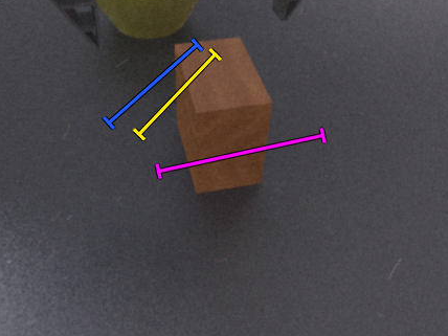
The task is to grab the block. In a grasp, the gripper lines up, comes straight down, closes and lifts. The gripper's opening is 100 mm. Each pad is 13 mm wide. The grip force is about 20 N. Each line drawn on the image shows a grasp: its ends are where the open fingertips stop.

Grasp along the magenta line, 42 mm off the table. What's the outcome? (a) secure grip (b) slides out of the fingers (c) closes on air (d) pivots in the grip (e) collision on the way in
b
